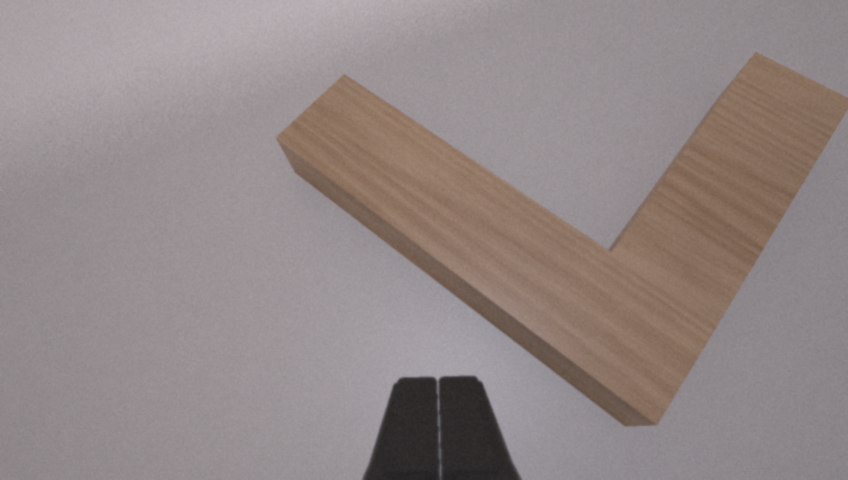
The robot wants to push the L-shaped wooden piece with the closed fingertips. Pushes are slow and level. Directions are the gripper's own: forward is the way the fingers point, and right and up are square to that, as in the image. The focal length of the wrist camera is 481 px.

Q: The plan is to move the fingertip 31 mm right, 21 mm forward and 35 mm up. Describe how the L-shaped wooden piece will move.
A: It slides along with almost no turn.
